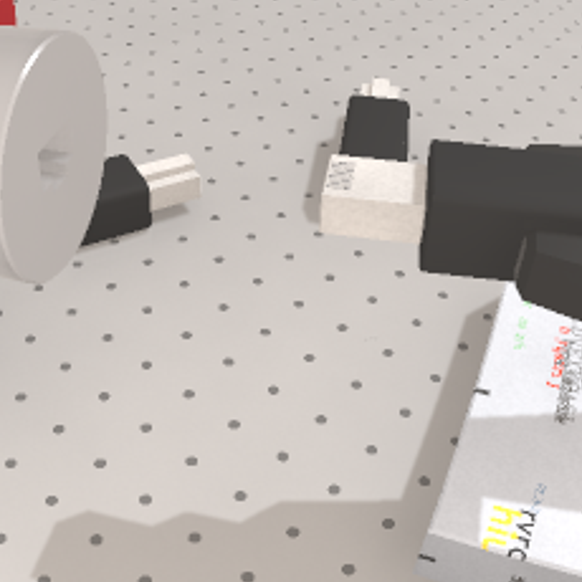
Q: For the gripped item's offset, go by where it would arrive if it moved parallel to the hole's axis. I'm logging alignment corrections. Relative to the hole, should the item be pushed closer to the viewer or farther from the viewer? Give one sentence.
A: It should be pushed closer to the viewer.
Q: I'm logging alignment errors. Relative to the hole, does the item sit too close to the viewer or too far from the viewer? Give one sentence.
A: It sits too far from the viewer.
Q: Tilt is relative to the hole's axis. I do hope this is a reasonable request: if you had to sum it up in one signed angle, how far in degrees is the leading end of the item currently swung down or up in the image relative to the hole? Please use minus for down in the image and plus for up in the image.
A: -2°
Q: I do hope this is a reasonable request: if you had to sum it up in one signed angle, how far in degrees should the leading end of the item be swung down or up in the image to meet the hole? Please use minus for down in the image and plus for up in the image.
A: +2°
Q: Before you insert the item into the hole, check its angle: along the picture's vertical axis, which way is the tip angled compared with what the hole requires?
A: Down
